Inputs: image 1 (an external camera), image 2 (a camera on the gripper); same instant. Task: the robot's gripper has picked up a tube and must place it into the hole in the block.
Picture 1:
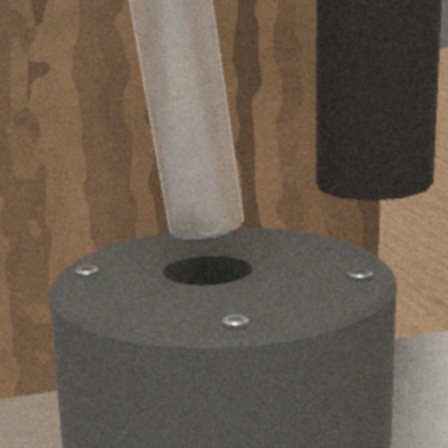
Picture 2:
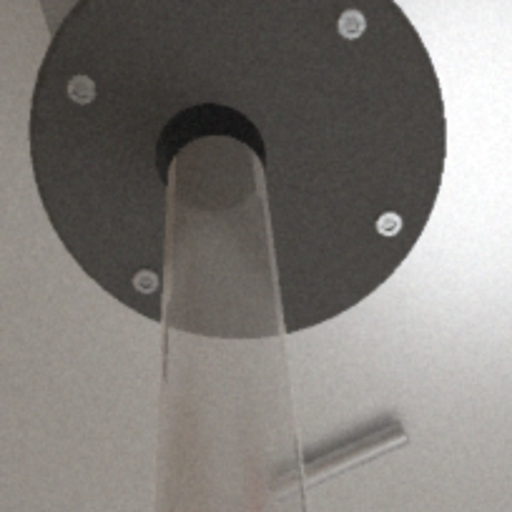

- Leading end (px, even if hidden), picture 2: (216, 177)
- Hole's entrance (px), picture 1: (207, 270)
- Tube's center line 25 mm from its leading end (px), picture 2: (219, 253)
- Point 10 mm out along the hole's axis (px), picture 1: (205, 226)
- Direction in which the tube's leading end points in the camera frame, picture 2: [-0.10, -0.60, 0.79]
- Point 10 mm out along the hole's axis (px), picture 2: (210, 176)
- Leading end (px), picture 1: (207, 228)
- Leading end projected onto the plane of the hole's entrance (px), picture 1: (208, 271)

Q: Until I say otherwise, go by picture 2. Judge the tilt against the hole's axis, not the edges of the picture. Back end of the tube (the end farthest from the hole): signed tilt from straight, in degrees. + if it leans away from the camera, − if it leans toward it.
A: 8°

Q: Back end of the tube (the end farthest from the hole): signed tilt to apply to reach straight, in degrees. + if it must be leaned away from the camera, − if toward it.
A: -8°
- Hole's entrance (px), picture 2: (211, 158)

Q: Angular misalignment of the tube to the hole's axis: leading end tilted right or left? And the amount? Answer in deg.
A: 1 degree left

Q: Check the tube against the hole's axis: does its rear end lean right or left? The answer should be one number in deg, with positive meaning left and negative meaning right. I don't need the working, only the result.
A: -1
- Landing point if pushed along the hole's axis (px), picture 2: (216, 160)

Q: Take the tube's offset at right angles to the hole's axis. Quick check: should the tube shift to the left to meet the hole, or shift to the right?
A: It should shift to the left.

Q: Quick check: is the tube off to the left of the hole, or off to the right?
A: It's off to the right.

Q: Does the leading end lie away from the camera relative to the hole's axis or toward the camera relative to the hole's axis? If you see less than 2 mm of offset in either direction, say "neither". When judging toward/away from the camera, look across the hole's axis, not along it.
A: neither

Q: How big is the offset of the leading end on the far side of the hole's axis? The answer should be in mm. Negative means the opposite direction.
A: +0.2
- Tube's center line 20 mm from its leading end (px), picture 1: (193, 140)

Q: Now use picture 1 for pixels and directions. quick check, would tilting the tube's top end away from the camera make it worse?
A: no
